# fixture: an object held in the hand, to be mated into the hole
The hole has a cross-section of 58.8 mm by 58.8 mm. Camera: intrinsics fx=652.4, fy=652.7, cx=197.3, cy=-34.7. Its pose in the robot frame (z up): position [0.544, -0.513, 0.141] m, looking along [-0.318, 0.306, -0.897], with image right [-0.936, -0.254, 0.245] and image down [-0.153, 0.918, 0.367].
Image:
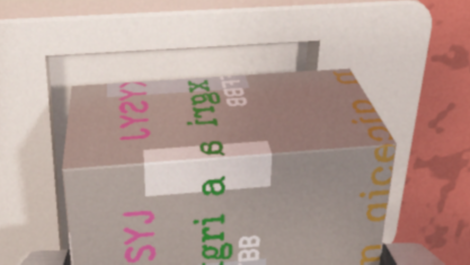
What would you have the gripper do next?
Tilt the object's back end 2 deg right, pivoting on its leading end. Shift the object 5 mm left and 1 mm closer to the camera. Then push it straight in.
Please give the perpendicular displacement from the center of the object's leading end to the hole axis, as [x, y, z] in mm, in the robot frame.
[4.7, 1.0, -0.5]
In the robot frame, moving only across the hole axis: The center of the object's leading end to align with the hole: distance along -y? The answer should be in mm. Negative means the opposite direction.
-1
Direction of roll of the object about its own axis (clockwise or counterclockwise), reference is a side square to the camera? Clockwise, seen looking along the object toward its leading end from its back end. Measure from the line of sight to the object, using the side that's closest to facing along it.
Clockwise
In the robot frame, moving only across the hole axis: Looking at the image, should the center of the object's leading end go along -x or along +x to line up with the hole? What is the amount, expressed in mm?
5 mm +x
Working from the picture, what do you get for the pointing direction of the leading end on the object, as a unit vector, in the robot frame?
[-0.13, -0.04, -0.99]
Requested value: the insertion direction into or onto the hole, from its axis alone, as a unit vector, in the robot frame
[-0.09, -0.02, -1.00]
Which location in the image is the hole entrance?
(185, 160)
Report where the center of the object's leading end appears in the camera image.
(212, 187)
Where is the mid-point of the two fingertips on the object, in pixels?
(226, 254)
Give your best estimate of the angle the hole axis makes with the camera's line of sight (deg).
39
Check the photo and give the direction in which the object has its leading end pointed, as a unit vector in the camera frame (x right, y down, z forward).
[-0.11, -0.38, 0.92]
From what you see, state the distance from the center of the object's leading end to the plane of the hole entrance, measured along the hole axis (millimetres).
9
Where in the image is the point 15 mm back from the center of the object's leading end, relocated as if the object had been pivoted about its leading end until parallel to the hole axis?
(225, 239)
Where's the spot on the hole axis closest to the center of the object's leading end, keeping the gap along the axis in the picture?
(190, 188)
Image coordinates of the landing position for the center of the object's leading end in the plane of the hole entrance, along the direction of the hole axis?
(205, 159)
